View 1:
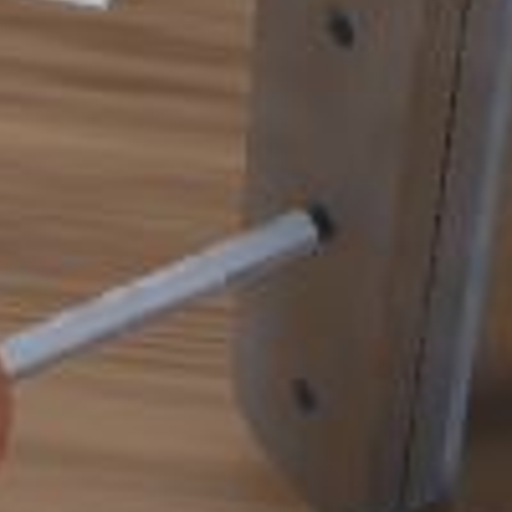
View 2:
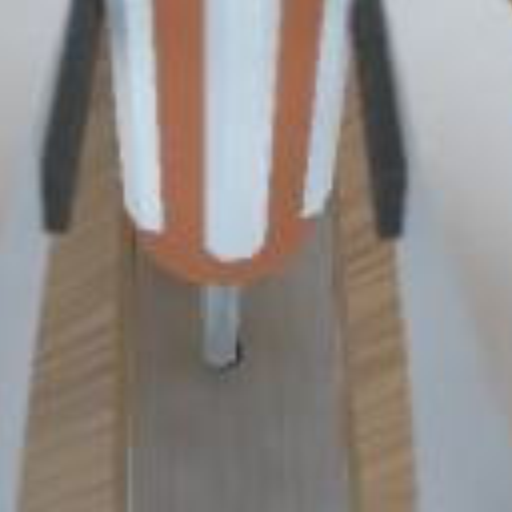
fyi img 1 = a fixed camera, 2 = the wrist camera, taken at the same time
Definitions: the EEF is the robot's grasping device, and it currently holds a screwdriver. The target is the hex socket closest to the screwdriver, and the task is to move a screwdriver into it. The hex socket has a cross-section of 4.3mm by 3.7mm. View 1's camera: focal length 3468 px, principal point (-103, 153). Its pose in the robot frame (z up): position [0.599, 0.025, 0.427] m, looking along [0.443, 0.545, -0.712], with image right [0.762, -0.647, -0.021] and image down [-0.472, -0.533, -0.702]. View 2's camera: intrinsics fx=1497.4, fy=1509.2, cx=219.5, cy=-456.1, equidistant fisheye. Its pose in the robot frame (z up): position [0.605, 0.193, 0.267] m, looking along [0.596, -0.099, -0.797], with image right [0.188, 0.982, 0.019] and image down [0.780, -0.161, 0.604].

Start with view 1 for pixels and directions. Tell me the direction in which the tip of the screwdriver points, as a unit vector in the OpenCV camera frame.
[0.87, -0.36, 0.33]
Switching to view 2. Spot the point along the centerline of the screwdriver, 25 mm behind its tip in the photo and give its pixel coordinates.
(222, 255)
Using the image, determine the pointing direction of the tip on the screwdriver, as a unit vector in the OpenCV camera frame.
[-0.01, 0.80, 0.60]
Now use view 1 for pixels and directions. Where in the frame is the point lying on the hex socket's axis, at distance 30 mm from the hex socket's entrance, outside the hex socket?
(30, 351)
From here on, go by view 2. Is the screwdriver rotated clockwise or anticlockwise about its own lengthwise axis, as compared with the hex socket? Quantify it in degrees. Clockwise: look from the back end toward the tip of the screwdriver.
Unclear from this view: probably between 11 degrees clockwise and 20 degrees anticlockwise. A closer look or another angle would help.
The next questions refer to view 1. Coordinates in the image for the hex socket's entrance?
(322, 222)
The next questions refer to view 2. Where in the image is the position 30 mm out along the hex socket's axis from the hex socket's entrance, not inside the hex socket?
(228, 233)
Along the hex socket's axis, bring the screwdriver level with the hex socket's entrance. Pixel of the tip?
(220, 359)
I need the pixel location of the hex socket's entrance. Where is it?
(225, 352)
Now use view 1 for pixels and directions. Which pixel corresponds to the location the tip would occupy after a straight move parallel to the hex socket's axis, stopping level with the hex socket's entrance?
(326, 220)
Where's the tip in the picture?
(308, 228)
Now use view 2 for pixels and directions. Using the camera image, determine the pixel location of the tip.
(220, 353)
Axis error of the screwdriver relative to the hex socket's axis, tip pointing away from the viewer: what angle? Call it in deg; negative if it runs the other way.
0
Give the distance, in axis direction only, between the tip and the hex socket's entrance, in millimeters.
1.9
